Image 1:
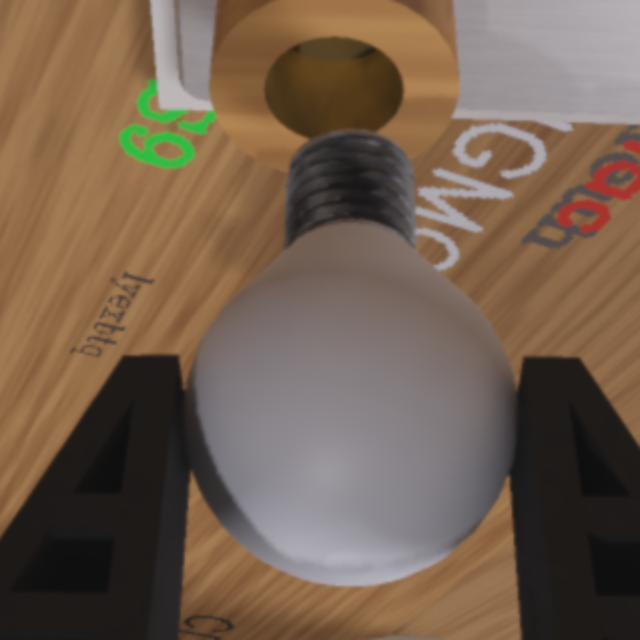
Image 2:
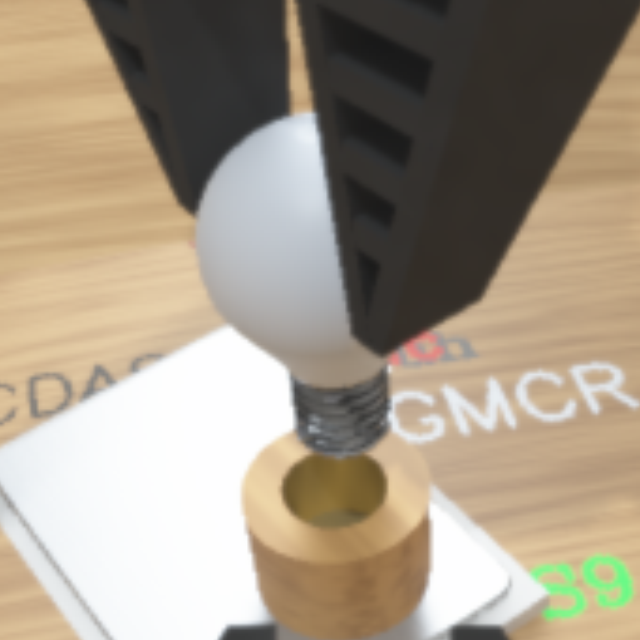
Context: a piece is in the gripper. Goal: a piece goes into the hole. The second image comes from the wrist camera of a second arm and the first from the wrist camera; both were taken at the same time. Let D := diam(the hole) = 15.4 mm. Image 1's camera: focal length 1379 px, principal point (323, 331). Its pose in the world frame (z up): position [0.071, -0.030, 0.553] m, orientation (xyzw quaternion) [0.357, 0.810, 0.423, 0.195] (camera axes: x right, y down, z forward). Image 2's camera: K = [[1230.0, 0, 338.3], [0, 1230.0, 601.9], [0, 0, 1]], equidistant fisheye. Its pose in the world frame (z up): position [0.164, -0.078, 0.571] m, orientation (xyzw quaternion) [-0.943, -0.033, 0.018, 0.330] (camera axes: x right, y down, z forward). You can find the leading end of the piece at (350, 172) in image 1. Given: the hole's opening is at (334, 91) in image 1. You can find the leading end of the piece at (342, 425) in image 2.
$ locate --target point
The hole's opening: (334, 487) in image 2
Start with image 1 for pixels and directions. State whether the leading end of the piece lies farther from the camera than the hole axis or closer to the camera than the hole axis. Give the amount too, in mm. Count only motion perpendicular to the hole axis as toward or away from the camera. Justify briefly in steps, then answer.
Image 1: leading end at (350, 172), hole at (334, 91)
Image 2: leading end at (342, 425), hole at (334, 487)
Let g be the gap along the axis, d the offset away from image 1's camera, and s the offset to the right in image 1
s ≈ 1.8 mm
In image 1 it looks 8.6 mm out along the axis: 0.66 g + 0.75 d - 0.01 s = 8.6
In image 2 it looks 2.1 mm across the axis (right is positive): 0.83 d - 0.55 s = 2.1
Solving: g = 8.8 mm, d = 3.7 mm
=> 3.7 mm farther

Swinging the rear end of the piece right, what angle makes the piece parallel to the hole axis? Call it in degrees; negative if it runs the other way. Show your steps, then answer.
Leading end at (350, 172)
30 mm back along its center line: (350, 397)
If it were straight, that would be at (350, 397)
The difference has a component of 0.0 px left
At about 10.58 px/mm, that's 0.0 / 10.58 = 0.0 mm
Its rear end leans asin(0.0 / 30) = 0° that way
=> 0

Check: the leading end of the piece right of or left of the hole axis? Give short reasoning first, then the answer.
Leading end at (350, 172), hole at (334, 91)
Gap along the axis ≈ 8.8 mm
Pushed straight in, it lands at (350, 116)
Its miss has a component of 16.1 px right
Scale that way ≈ 9.0 px/mm
Offset = 16.1 / 9.0 = 1.8 mm
=> right

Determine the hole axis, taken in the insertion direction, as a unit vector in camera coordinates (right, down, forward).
[0.01, -0.78, 0.62]

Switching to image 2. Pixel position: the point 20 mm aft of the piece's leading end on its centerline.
(332, 315)

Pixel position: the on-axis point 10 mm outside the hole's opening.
(329, 438)

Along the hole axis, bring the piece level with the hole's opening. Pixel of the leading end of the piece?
(346, 467)
